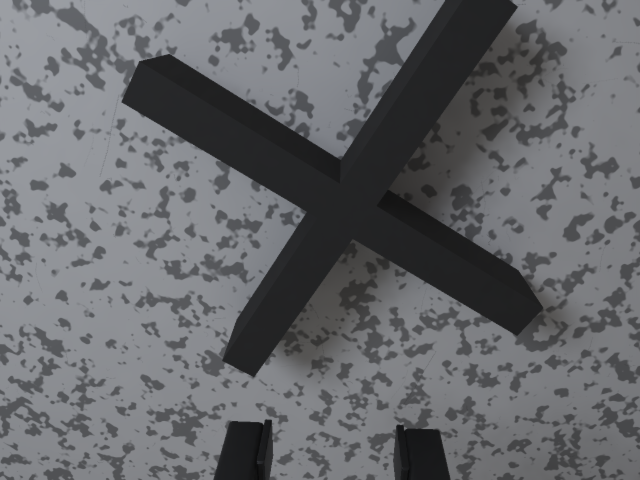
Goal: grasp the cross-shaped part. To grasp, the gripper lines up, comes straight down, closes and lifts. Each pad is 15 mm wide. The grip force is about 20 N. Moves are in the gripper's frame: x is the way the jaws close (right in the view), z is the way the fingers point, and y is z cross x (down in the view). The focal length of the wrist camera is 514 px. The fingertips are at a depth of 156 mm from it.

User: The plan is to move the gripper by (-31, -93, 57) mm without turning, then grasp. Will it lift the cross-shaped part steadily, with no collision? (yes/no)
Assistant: no

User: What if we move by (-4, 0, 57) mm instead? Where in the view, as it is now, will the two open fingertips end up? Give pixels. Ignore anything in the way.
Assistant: (280, 331) and (371, 334)

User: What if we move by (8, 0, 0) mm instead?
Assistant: (297, 438) and (419, 443)
